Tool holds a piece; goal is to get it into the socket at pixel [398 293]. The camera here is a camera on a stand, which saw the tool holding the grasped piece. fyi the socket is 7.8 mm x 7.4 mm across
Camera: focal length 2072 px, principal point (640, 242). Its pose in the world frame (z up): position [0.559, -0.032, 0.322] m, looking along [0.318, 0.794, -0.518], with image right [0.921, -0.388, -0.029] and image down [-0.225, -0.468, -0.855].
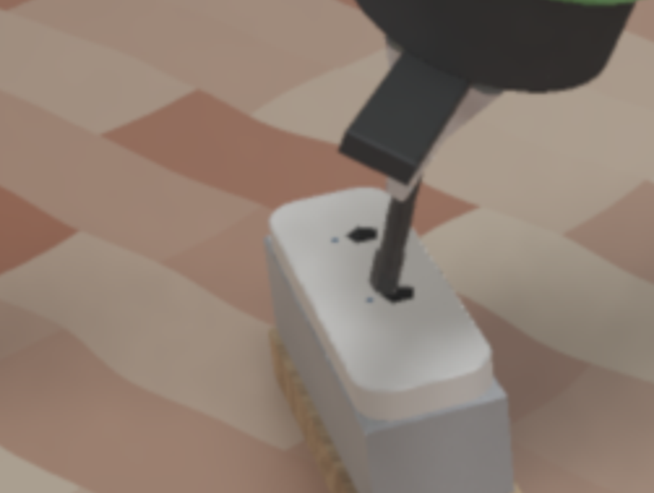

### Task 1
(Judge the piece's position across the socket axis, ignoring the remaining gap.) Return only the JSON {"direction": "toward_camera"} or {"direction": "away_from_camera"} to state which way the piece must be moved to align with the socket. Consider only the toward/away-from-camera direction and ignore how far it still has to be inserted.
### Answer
{"direction": "away_from_camera"}

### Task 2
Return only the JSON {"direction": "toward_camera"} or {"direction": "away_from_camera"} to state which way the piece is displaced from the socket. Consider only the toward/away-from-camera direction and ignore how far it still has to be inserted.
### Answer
{"direction": "toward_camera"}

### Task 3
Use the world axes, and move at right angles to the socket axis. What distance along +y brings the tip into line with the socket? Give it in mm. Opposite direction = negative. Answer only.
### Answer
11

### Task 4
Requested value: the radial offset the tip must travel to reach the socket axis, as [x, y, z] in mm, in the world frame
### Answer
[6.1, 11.1, 0.0]

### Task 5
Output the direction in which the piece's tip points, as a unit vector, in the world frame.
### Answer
[-0.25, 0.11, -0.96]

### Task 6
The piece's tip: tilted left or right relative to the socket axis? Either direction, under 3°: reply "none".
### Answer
left

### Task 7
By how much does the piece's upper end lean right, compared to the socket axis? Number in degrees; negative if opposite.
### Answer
15.7

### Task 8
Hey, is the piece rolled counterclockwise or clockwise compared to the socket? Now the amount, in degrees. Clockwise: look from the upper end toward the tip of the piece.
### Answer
Can't tell exactly from this view: probably between 18.0° clockwise and 20.0° counterclockwise. A closer look or another angle would help.
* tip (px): (383, 287)
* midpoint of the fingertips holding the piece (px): (407, 176)
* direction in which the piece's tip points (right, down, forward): [-0.25, 0.83, 0.51]
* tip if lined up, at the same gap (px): (394, 258)
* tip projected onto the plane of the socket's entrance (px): (387, 322)
